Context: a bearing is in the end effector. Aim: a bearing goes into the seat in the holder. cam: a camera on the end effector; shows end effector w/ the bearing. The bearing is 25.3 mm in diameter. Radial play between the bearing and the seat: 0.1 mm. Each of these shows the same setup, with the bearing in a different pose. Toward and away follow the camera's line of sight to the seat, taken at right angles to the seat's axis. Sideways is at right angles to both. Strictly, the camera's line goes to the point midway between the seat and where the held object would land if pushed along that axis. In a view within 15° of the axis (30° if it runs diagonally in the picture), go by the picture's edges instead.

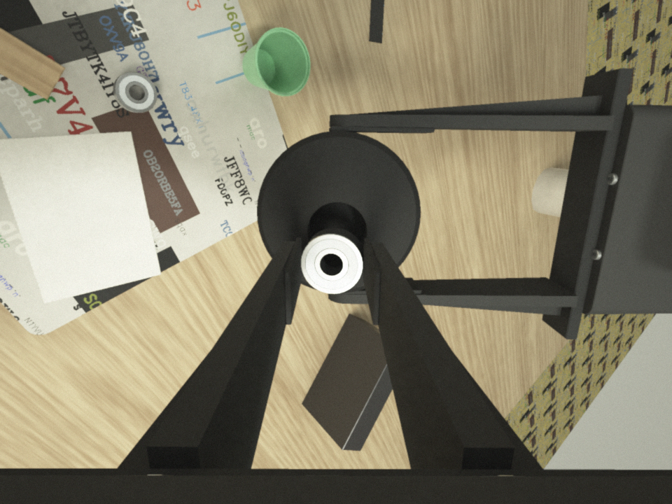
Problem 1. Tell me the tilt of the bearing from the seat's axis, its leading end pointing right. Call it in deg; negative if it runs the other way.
5.2
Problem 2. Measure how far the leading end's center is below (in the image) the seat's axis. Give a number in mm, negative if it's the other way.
10.2
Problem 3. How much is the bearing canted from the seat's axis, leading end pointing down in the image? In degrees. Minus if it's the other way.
-0.5

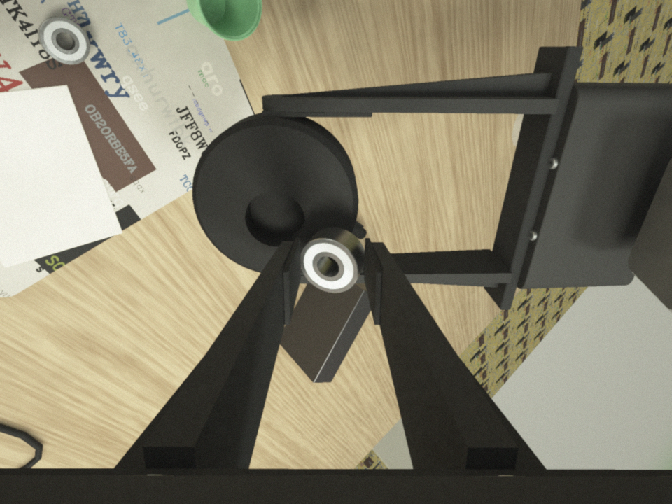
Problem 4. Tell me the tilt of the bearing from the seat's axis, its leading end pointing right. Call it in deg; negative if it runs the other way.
19.3
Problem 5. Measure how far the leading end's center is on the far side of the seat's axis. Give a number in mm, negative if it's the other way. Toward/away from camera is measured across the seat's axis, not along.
8.0
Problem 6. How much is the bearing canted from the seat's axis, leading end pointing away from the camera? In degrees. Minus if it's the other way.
-5.6

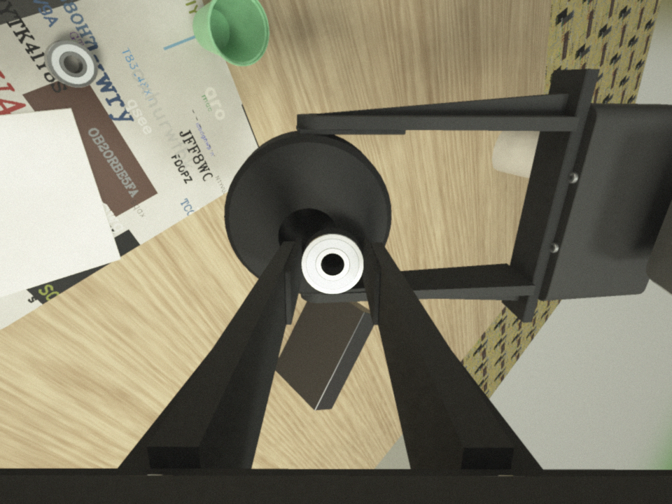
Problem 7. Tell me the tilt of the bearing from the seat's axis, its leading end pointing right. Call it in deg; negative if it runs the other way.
3.3
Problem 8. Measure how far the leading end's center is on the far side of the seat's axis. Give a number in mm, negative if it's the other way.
9.1
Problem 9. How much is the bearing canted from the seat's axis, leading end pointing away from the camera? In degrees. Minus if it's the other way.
8.3

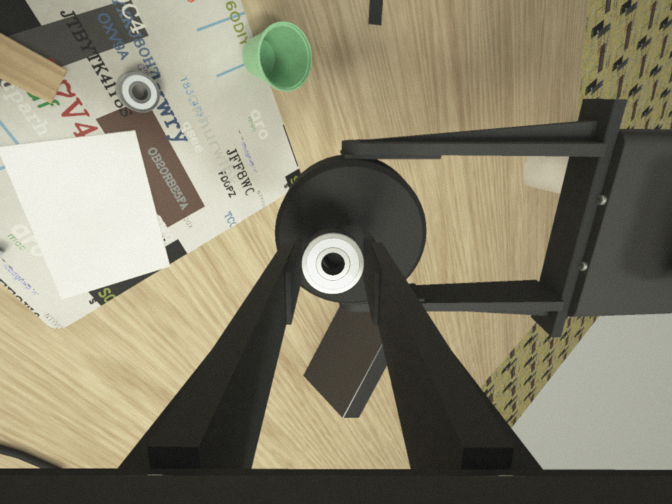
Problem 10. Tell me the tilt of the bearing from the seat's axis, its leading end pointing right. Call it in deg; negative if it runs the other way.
-2.4
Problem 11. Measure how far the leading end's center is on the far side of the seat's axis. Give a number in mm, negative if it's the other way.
-3.1
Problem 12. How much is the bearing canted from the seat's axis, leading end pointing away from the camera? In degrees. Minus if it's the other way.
8.7

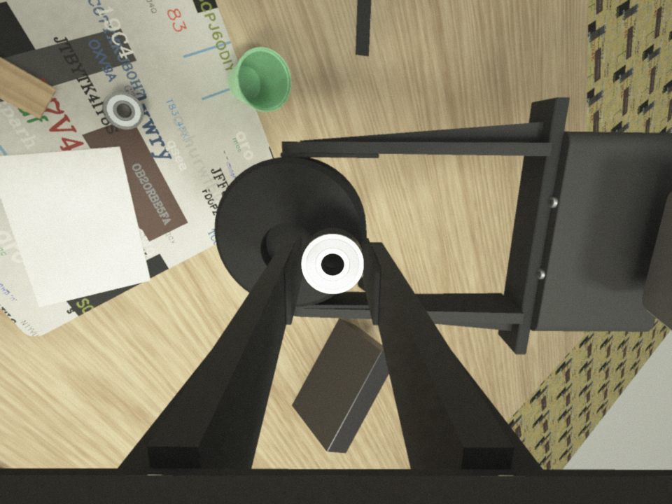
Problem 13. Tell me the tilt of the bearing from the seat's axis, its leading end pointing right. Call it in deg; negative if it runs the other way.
-3.6
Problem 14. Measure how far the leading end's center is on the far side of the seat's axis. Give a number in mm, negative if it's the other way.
-9.3
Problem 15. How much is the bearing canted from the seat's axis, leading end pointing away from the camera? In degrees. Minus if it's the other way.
2.0

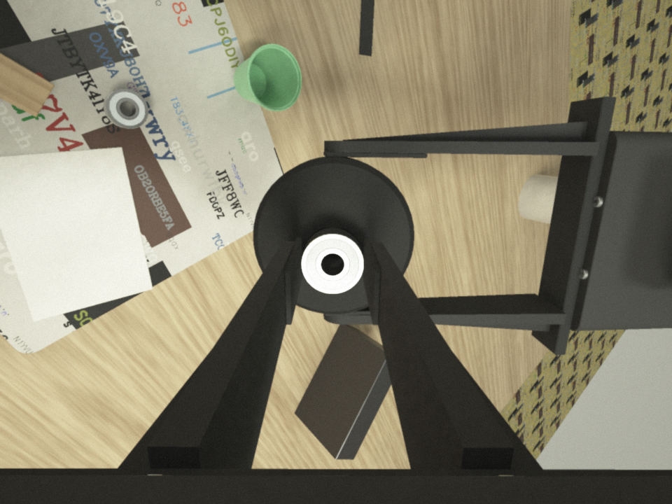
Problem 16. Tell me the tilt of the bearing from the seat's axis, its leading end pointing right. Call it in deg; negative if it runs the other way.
0.0
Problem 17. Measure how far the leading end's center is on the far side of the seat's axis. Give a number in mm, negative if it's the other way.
0.0
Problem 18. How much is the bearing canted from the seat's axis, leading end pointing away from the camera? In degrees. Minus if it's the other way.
0.0

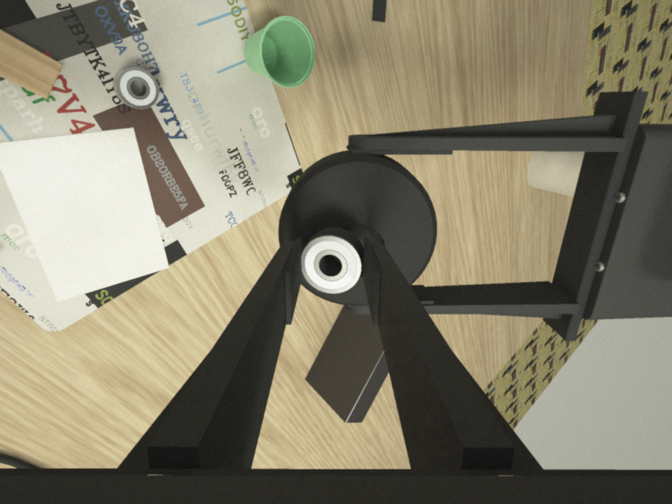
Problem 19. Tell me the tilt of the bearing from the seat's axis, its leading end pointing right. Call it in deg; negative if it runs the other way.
10.5
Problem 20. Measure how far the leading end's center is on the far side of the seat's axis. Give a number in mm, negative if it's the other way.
-1.2
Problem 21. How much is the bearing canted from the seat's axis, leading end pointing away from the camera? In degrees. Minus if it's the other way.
1.3

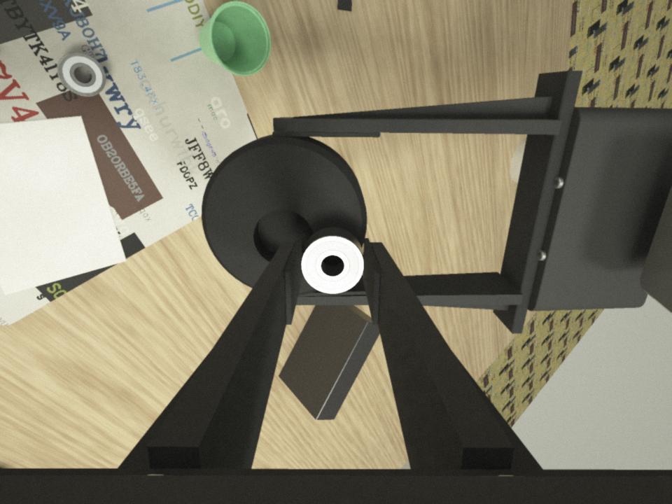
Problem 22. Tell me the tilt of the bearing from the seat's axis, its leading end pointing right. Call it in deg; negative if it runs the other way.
0.0
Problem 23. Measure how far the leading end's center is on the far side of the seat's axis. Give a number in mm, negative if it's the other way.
2.9
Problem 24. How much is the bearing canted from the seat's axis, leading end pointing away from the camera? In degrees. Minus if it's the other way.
0.0
